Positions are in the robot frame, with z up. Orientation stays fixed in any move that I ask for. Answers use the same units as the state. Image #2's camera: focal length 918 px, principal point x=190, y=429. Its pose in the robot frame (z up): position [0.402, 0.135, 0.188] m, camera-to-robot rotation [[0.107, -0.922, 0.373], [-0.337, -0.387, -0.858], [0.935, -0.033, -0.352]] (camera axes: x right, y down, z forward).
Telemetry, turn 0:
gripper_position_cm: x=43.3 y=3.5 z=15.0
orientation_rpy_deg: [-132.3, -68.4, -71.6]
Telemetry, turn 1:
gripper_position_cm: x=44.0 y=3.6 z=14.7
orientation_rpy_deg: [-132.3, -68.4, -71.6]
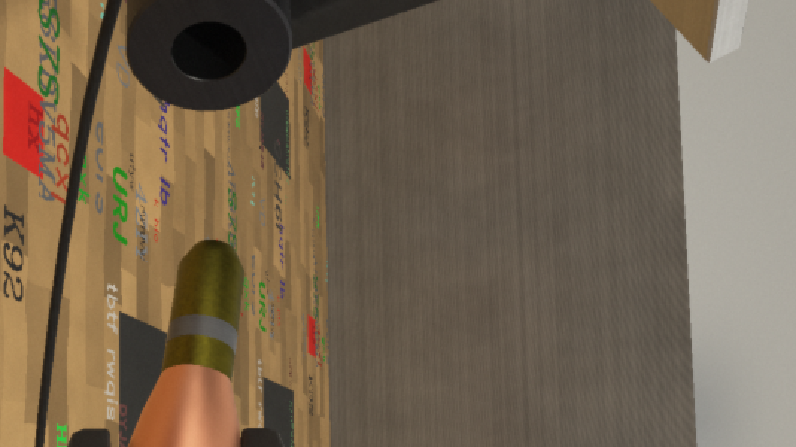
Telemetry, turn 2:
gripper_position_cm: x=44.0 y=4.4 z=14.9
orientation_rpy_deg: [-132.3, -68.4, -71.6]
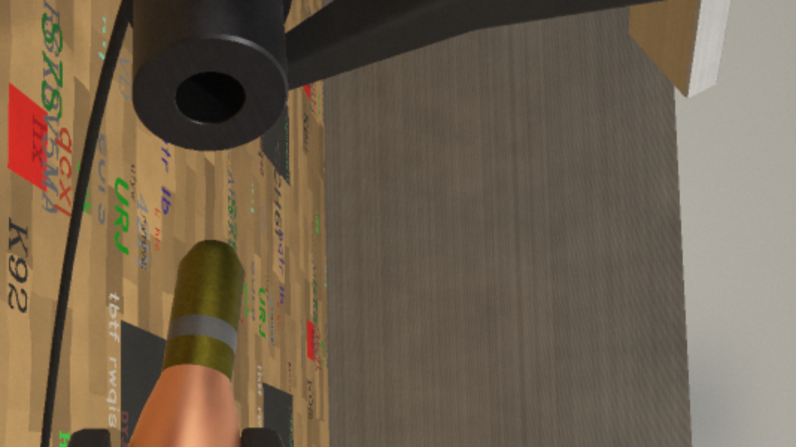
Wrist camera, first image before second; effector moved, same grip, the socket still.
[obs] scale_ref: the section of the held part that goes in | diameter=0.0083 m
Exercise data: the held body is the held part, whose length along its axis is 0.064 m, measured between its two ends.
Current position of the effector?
x=44.0 y=4.4 z=14.9
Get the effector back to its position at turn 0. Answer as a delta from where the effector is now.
x=-0.7 y=-0.9 z=0.1
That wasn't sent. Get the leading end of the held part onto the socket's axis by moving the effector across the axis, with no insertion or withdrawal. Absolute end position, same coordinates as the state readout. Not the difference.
x=44.0 y=4.4 z=14.9
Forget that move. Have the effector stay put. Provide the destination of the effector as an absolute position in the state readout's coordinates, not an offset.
x=44.0 y=4.4 z=14.9
